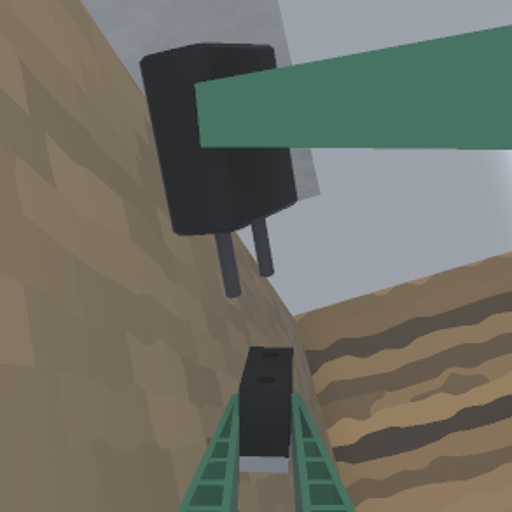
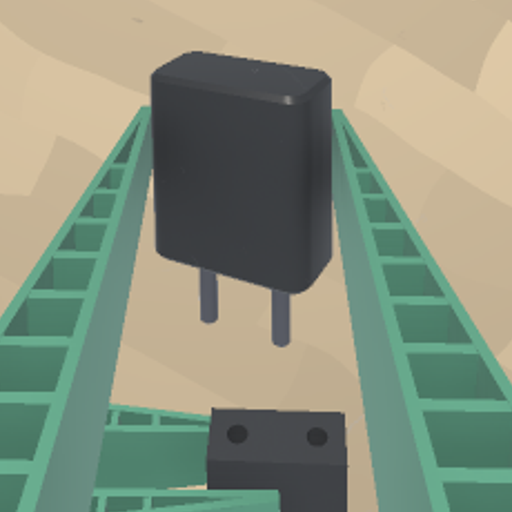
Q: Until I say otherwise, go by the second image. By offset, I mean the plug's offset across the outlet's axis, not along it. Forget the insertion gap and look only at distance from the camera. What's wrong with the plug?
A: Too far from the camera.
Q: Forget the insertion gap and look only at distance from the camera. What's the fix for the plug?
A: Move it toward the camera.
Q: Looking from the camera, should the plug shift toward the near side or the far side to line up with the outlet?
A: Near side
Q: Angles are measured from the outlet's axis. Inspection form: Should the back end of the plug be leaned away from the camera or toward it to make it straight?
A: The back end should be leaned 9.5° toward the camera.
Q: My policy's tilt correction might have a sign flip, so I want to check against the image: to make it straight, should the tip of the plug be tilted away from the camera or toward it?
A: The tip should be tilted away from the camera.
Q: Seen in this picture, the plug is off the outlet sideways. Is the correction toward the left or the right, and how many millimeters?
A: Toward the right, 7 mm
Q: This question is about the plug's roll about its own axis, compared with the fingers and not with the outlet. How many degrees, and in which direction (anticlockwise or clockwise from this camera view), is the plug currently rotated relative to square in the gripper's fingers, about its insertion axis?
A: 27.1°, clockwise
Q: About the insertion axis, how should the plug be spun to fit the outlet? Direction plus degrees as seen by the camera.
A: CCW 23.6°
